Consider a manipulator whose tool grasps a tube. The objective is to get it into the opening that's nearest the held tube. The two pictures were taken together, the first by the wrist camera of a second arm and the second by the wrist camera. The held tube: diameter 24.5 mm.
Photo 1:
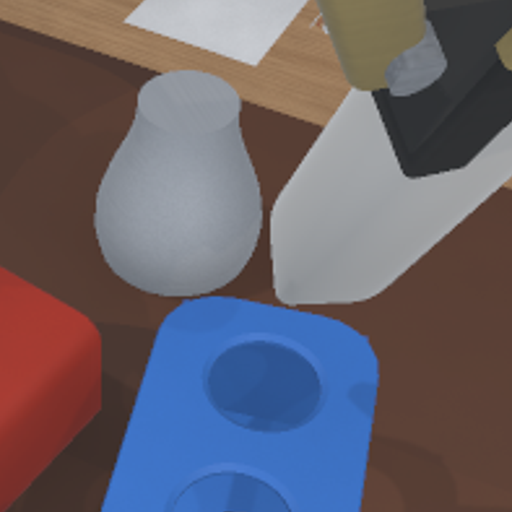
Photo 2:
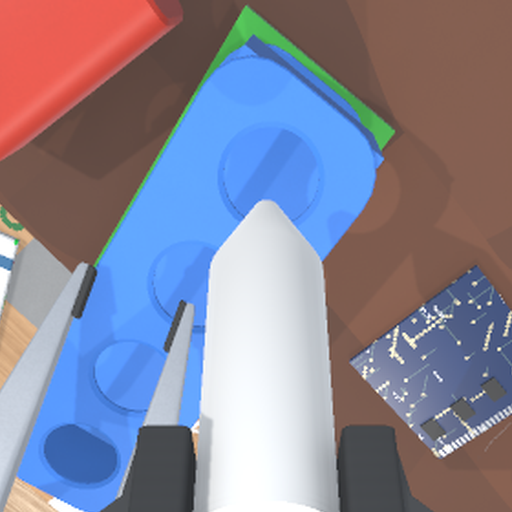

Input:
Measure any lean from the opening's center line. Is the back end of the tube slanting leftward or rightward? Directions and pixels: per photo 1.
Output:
It slants rightward.
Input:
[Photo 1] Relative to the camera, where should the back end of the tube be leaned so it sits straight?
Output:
Away from the camera
